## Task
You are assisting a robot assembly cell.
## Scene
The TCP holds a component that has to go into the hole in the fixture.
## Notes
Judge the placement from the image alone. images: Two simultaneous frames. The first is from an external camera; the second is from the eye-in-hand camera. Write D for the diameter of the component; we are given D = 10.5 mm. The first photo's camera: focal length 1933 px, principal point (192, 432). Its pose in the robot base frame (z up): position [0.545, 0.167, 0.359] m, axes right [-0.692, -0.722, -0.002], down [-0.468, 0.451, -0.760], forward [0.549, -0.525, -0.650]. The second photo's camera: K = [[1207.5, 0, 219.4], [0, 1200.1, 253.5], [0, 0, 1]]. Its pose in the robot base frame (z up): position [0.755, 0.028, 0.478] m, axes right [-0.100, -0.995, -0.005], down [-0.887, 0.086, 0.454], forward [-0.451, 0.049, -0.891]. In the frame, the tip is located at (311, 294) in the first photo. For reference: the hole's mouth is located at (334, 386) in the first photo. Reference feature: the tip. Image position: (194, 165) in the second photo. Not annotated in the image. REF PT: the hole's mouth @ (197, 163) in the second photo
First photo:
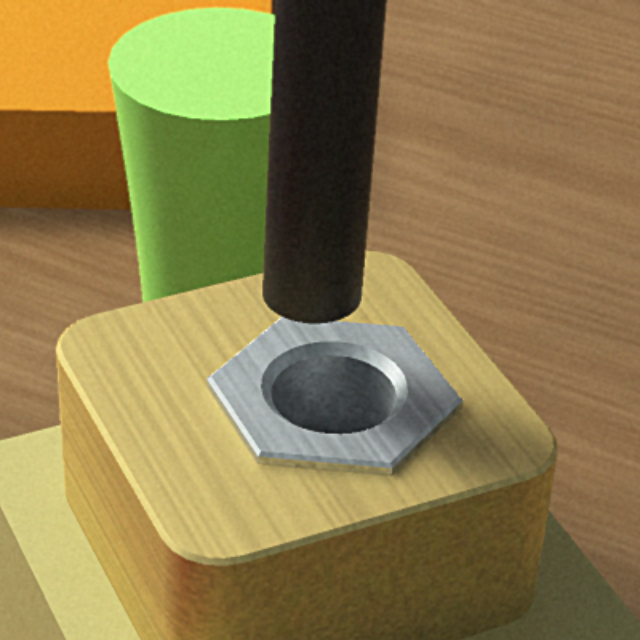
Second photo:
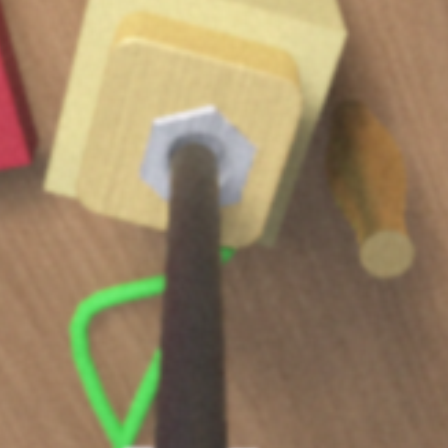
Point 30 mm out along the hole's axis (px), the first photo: (348, 147)
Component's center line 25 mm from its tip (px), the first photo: (325, 84)
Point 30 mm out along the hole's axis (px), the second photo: (194, 220)
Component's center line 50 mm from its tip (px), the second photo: (193, 273)
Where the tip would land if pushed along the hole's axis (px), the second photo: (195, 147)
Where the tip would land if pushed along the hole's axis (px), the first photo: (308, 369)
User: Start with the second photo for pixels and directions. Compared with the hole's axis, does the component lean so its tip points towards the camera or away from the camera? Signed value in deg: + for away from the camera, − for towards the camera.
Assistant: 0
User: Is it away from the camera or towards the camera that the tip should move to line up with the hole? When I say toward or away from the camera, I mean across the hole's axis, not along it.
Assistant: Away
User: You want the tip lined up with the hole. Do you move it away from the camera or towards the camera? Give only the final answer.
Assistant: Away
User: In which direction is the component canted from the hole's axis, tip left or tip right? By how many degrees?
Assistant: Left, 1 deg
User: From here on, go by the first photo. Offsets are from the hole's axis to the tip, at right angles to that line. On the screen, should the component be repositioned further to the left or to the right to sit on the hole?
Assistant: It should be repositioned further to the right.
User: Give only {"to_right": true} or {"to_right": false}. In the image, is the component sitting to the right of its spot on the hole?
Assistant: {"to_right": false}
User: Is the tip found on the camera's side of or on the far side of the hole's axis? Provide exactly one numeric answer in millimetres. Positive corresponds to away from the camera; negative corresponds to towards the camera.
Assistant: 3
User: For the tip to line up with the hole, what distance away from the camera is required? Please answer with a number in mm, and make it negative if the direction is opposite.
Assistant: -3
